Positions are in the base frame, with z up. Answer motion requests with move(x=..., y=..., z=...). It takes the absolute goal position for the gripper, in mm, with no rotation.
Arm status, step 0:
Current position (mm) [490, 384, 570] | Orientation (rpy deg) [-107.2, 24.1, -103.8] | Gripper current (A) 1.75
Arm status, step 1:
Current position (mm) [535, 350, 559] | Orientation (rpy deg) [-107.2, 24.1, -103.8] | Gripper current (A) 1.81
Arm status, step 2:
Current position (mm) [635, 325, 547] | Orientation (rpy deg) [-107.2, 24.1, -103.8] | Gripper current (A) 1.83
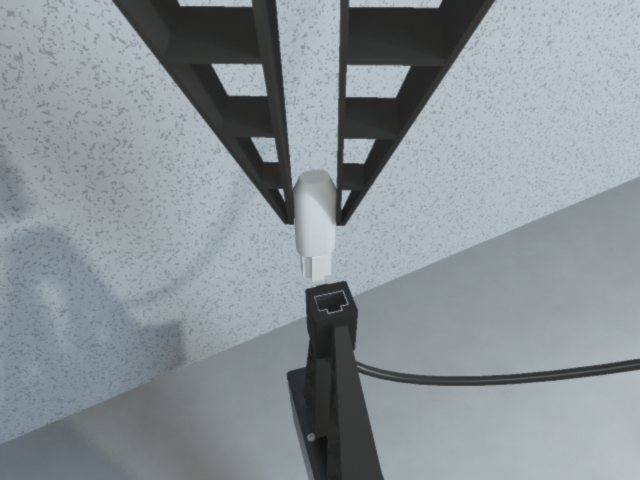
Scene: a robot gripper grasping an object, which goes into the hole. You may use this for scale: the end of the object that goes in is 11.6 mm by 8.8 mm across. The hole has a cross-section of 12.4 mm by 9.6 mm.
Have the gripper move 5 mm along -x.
move(x=630, y=325, z=547)
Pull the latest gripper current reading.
1.83 A
